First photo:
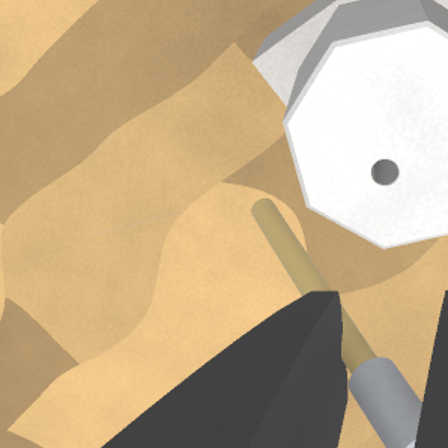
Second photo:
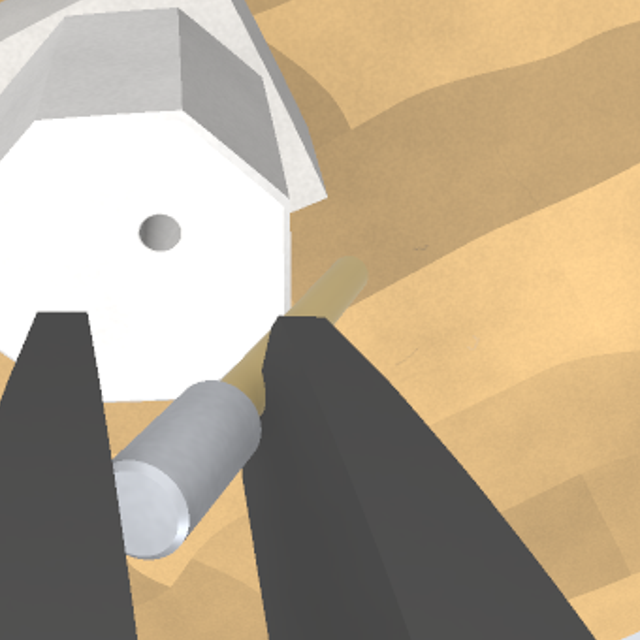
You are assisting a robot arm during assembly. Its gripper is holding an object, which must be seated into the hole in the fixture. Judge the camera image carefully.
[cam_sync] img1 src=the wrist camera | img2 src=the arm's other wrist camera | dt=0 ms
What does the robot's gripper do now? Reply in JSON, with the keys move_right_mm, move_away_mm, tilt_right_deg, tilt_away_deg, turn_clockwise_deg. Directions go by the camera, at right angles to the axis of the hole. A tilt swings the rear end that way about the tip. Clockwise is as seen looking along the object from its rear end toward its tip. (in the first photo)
{"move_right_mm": 19.9, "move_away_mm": -5.4, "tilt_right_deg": -24, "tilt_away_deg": -8, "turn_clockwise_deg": 0}

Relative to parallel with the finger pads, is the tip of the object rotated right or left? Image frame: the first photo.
Left
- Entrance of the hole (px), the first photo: (384, 172)
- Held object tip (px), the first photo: (262, 208)
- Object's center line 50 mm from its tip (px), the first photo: (393, 409)
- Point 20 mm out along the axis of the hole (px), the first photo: (388, 217)
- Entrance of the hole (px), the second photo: (160, 233)
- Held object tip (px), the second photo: (350, 273)
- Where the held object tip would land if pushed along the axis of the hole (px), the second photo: (341, 239)
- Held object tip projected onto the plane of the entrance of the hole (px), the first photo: (266, 191)

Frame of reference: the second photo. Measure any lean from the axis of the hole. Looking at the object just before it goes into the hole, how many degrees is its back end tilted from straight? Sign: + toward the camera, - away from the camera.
+17°
